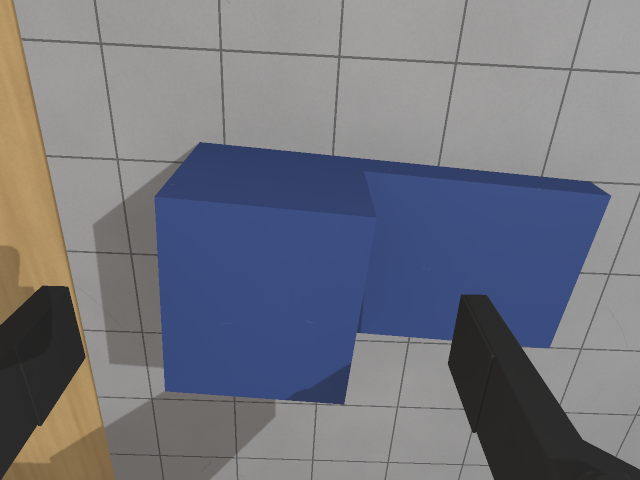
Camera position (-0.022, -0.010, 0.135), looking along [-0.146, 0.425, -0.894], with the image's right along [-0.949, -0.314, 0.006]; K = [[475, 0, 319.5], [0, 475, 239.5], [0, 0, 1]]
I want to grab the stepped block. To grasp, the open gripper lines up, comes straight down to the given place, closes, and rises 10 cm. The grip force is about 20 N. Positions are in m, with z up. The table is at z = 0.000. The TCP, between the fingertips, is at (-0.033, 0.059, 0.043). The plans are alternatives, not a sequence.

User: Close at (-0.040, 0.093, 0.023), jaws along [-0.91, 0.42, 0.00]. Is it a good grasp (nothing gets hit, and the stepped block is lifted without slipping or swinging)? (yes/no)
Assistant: no

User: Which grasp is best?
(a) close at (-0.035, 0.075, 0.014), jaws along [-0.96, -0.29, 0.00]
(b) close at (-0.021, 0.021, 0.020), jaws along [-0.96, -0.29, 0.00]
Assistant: (a)

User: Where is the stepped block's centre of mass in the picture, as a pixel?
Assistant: (329, 264)

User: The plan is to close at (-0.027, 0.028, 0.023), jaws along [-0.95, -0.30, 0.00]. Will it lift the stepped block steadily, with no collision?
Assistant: Yes.

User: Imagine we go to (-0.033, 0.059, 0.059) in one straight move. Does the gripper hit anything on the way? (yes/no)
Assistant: no

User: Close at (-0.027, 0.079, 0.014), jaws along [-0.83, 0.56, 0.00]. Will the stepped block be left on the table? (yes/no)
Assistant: yes

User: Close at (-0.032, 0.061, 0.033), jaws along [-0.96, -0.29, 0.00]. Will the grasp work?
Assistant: Yes

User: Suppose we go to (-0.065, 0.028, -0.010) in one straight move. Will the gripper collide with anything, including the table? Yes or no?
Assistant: Yes

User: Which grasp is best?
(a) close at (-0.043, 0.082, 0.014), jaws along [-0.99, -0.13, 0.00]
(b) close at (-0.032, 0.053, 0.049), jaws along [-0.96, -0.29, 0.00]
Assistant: (a)

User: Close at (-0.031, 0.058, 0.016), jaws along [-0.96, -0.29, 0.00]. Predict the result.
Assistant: It's held firmly, and lifts cleanly.

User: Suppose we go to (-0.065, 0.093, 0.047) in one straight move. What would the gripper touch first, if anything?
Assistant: Nothing

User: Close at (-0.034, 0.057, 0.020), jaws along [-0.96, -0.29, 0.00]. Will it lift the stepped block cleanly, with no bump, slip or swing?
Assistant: Yes.
